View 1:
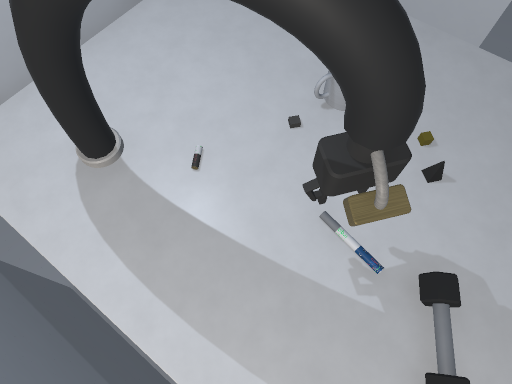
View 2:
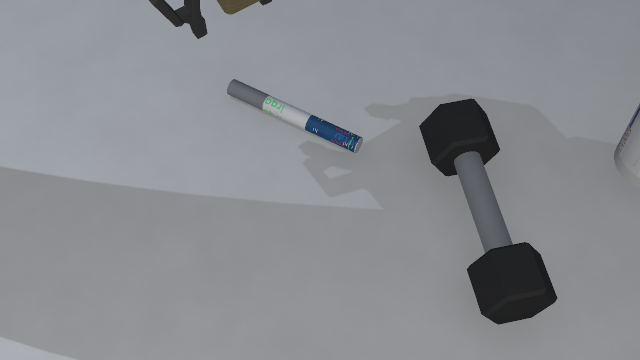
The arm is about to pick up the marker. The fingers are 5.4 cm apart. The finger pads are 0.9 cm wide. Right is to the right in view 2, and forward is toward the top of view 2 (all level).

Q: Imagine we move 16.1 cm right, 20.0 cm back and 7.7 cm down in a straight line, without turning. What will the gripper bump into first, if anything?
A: Nothing
